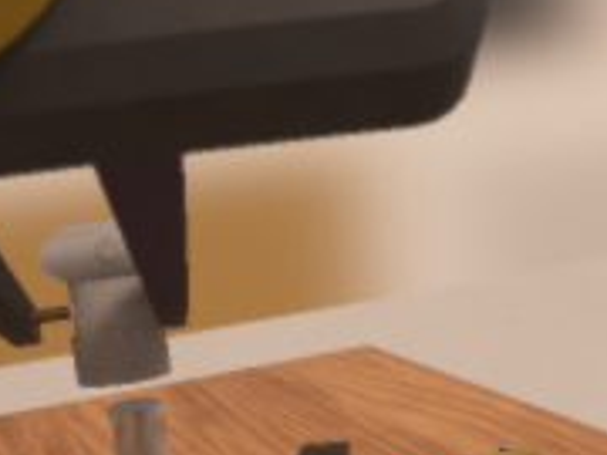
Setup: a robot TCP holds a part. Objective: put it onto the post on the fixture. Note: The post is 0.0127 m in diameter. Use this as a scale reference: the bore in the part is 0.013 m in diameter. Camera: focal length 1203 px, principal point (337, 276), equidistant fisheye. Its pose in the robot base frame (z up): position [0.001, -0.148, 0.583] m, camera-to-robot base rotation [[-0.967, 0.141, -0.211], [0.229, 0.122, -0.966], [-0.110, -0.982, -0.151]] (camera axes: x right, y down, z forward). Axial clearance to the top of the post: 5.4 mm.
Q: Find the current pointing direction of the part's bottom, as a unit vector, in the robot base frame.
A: [0.00, 0.08, -1.00]
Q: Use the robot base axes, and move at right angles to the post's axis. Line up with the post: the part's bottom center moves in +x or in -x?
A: -x
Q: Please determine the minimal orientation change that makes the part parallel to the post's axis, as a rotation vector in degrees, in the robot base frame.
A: [-5, 0, 0]
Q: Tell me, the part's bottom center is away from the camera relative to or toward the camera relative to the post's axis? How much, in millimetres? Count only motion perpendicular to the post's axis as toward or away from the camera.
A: Unclear from this view: somewhere between 7.0 mm toward and 7.0 mm away. I'd look again from closer, or from another side.
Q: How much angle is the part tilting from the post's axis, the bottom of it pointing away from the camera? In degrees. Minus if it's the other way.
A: -4.7
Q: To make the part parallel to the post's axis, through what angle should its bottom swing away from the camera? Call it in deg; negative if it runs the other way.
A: 4.7
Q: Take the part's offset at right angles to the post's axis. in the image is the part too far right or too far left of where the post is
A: too far left
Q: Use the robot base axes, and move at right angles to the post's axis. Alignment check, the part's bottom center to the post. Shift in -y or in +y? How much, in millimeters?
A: Hard to tell from this view: probably between 2.0 mm -y and 12.0 mm +y. I'd look again from closer, or from another side.
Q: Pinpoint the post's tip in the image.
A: (134, 404)
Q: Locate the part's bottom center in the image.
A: (124, 378)
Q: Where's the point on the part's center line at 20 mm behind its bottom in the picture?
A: (112, 292)
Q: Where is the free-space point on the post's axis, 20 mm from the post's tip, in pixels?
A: (122, 318)
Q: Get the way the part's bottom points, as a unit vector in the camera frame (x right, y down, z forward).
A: [0.13, 0.99, 0.07]
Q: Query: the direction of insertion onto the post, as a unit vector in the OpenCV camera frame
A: [0.11, 0.98, 0.15]
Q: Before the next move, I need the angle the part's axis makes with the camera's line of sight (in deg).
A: 82.5
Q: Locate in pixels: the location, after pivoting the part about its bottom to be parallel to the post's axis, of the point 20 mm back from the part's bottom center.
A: (112, 292)
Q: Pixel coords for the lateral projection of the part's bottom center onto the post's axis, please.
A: (131, 381)
